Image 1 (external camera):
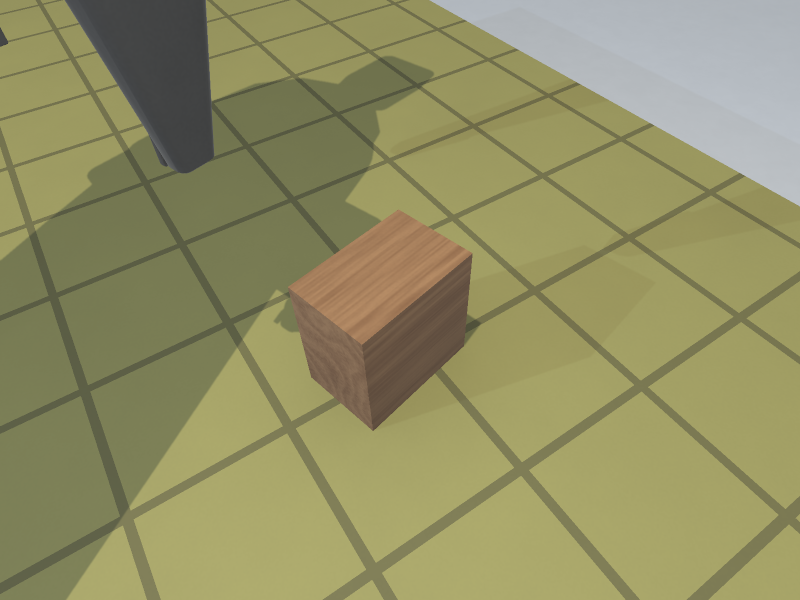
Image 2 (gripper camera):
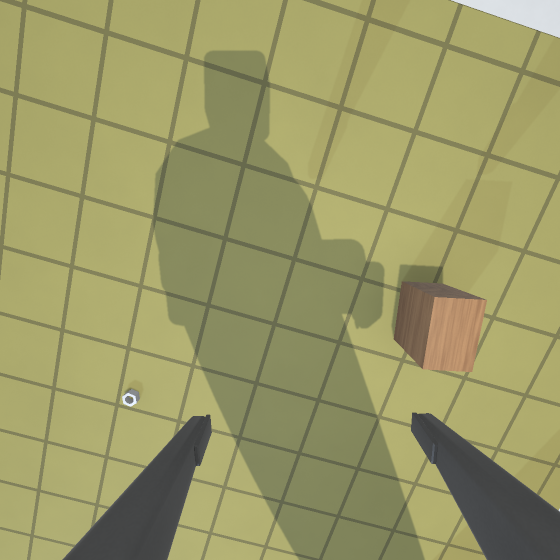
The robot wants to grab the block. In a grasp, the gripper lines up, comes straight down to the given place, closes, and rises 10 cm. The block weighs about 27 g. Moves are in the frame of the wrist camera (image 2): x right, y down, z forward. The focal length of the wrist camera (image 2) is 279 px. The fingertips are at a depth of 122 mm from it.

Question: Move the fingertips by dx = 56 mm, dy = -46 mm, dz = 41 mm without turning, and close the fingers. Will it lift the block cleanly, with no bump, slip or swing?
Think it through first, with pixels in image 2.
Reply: Open fingertips: (323, 308) and (473, 305)
Their height above the table: 25 mm
Way in: clear.
The fingers overlap it by 16 mm from their tips.
Width at the pads: 30 mm
Once gripped, the pads press on it about 10° from head-on.
Weight: about 27 g
Center of mass: (433, 322), 11 mm horizontally from the middle of where it's gripped
The pads can hold that.
Answer: Yes
